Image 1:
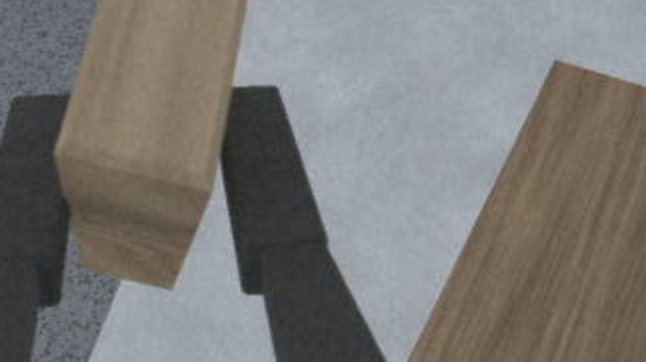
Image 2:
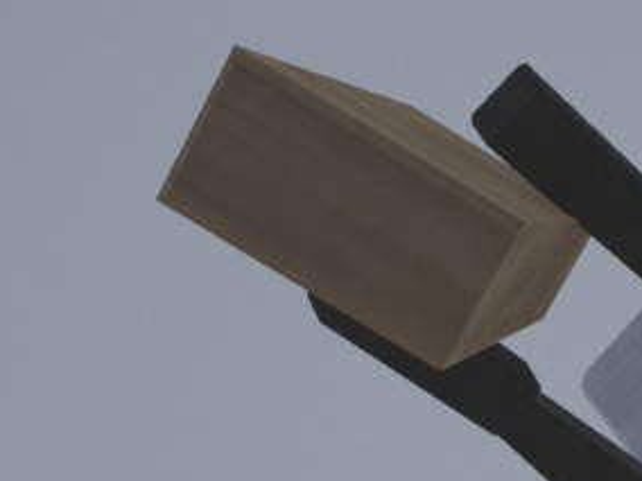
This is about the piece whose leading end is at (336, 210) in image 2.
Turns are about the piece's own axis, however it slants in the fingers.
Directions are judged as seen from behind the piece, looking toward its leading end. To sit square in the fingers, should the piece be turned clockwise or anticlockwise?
anticlockwise
